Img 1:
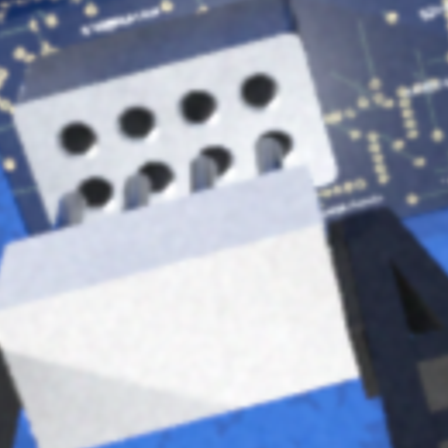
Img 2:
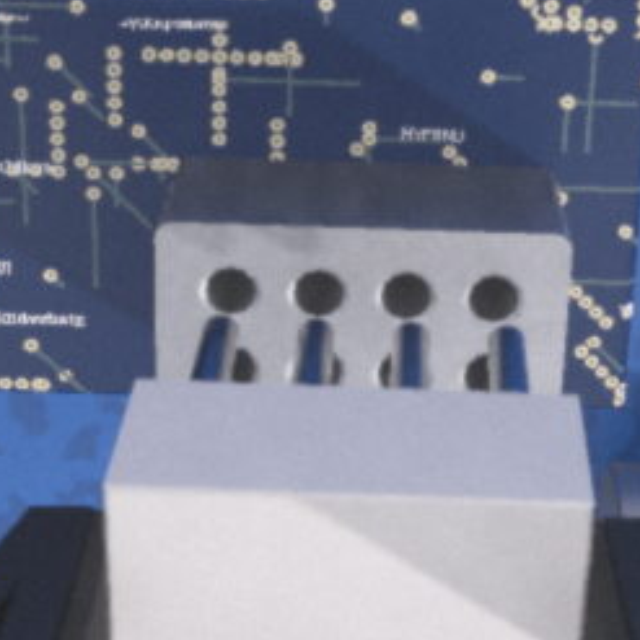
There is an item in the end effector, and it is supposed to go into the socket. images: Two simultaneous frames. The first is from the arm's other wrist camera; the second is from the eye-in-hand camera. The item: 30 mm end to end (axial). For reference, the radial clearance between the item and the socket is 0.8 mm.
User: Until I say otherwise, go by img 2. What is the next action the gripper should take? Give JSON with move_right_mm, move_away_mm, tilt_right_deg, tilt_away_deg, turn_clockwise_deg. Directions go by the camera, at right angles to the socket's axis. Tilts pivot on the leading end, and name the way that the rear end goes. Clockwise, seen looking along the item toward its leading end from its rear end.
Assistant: {"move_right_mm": -0.2, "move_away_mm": 2.2, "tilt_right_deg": 1, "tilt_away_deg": -2, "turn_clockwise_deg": 0}
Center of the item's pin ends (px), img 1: [178, 206]
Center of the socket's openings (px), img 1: [176, 144]
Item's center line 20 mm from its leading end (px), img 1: [179, 292]
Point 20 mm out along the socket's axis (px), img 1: [174, 222]
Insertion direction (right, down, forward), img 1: [-0.02, -0.33, 0.94]
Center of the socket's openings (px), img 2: [361, 336]
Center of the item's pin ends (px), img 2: [362, 377]
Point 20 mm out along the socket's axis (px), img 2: [357, 448]
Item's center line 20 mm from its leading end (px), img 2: [352, 514]
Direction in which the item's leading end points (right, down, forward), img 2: [0.01, -0.38, 0.92]
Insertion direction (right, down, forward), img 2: [-0.01, -0.35, 0.94]
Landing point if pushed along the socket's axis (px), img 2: [364, 314]
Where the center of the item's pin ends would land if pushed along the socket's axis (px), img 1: [179, 160]
